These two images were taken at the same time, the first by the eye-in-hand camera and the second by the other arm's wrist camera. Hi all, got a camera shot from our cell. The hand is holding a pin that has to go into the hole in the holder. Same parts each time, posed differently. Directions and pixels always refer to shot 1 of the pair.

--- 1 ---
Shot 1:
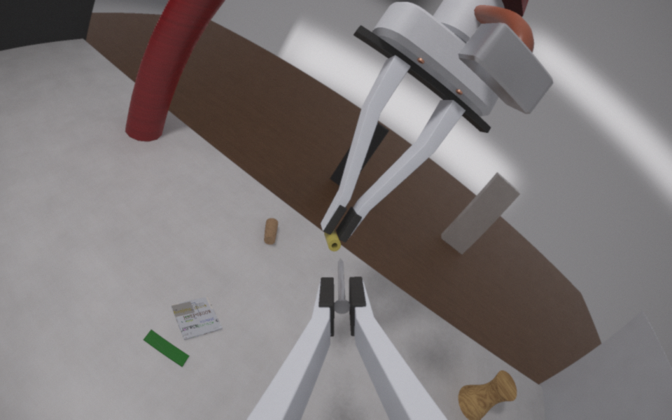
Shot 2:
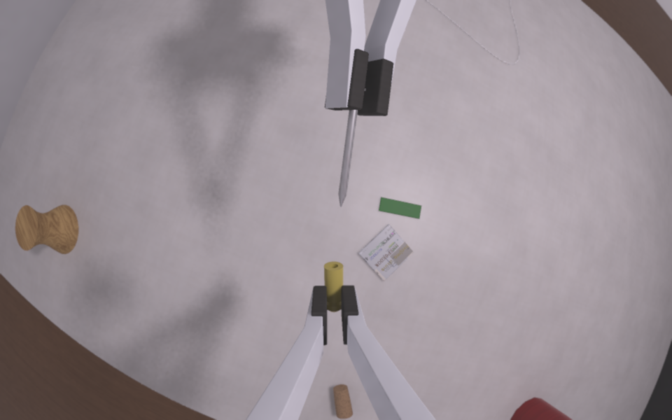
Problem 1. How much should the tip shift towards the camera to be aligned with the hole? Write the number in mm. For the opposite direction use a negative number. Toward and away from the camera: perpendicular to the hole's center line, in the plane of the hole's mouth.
-4.4
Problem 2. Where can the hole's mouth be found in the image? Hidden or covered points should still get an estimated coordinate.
x=334, y=245

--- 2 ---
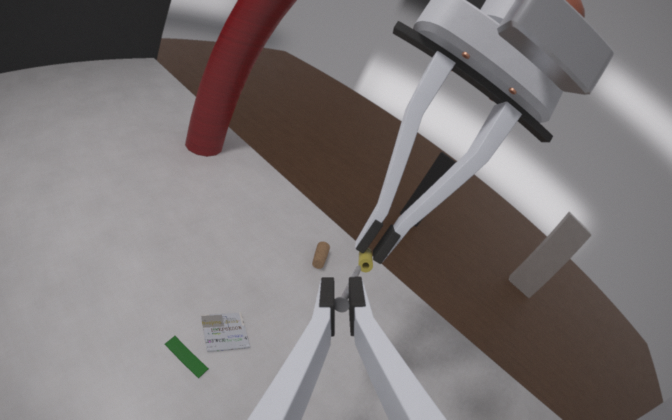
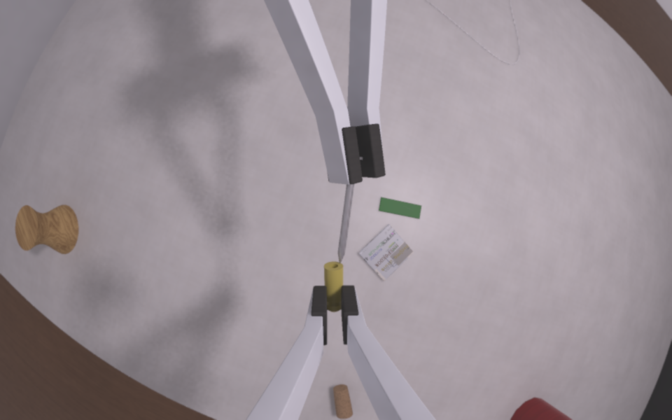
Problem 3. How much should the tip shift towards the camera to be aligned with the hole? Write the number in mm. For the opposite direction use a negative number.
-0.1
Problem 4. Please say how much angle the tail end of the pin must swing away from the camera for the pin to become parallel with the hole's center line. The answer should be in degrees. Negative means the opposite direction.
-1
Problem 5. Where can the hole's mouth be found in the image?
x=365, y=265

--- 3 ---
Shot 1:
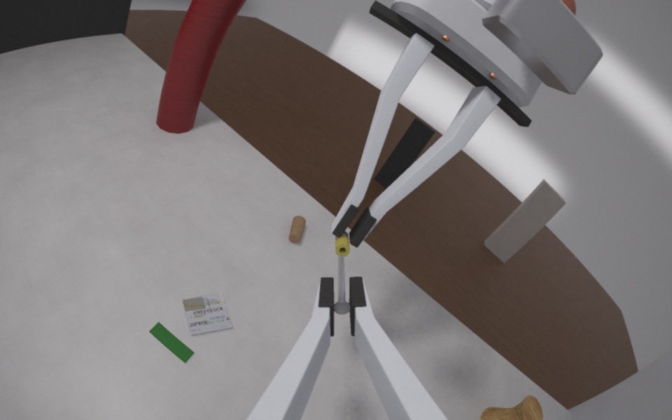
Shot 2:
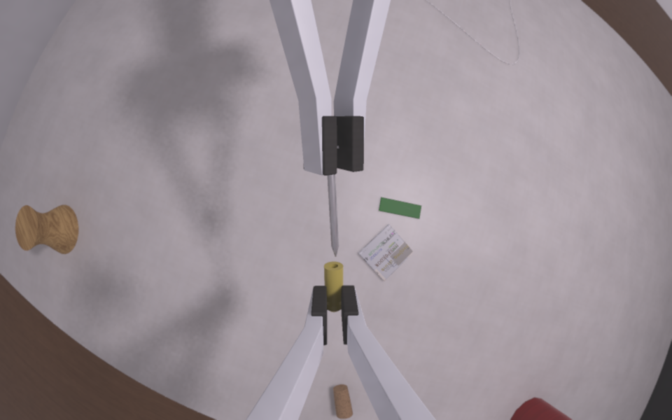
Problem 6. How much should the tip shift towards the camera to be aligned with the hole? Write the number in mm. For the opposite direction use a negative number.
-0.1
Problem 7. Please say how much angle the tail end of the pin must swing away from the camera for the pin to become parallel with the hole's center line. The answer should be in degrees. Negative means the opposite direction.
-5
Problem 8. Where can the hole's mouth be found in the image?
x=342, y=250

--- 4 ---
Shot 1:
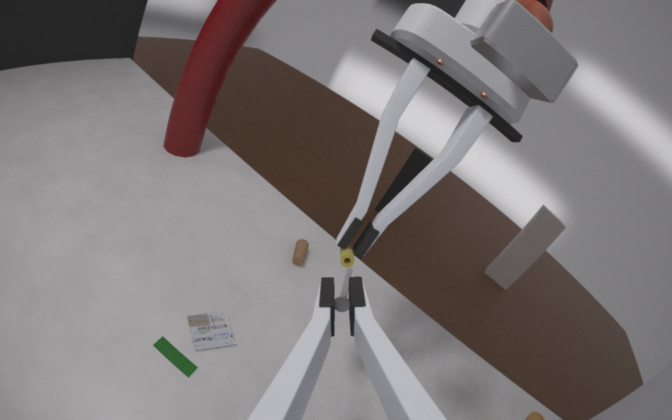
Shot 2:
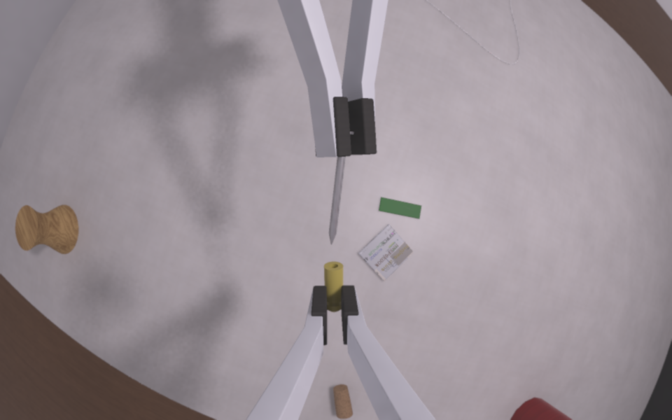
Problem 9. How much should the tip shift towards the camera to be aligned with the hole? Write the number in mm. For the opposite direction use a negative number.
0.0
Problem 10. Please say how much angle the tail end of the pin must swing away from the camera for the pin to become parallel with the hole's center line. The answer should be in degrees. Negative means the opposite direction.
3
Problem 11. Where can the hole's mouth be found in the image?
x=347, y=261

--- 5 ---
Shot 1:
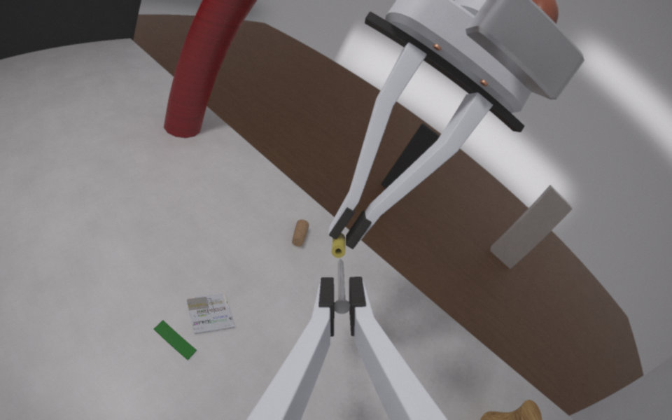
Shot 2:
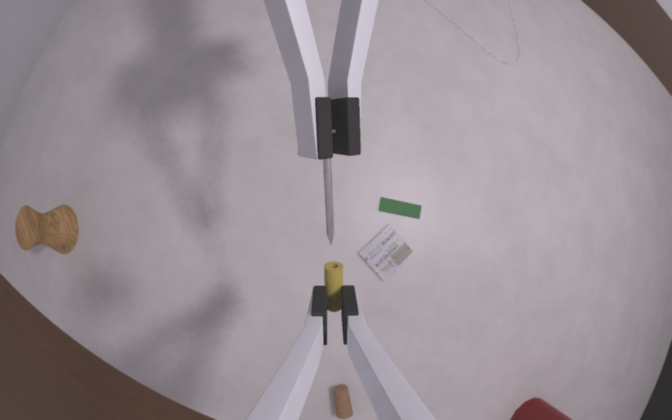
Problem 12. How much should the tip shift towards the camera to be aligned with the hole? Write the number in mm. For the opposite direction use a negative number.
-0.4
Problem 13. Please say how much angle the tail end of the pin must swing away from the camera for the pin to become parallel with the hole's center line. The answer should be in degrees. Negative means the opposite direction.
-1
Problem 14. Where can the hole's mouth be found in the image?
x=338, y=251
